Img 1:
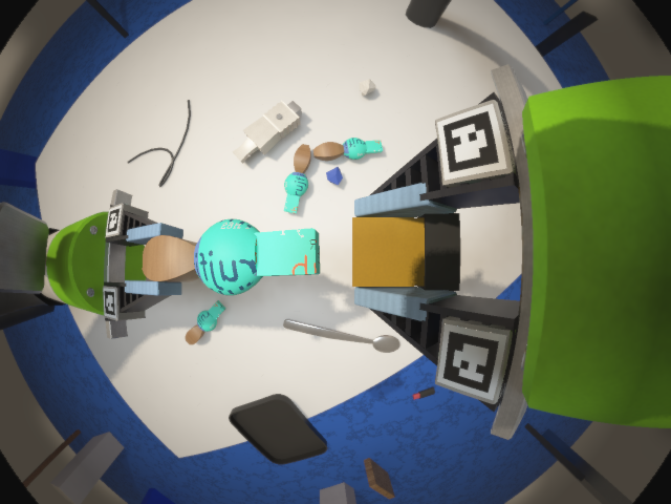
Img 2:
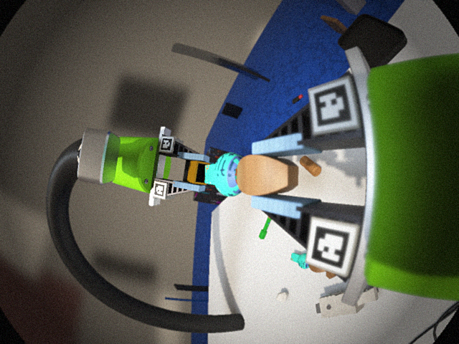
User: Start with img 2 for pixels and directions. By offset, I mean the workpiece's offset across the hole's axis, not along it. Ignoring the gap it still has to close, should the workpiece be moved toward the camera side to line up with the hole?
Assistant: Yes

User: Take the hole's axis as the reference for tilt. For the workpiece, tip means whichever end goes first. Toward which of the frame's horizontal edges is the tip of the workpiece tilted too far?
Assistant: Toward the bottom edge

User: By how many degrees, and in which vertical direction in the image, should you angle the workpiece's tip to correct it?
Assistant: 3° up

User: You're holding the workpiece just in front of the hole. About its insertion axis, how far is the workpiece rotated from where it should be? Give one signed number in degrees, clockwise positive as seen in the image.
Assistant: -7°

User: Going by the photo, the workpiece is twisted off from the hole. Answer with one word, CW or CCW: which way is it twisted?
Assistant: CCW

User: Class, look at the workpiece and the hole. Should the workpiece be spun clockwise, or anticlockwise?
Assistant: clockwise
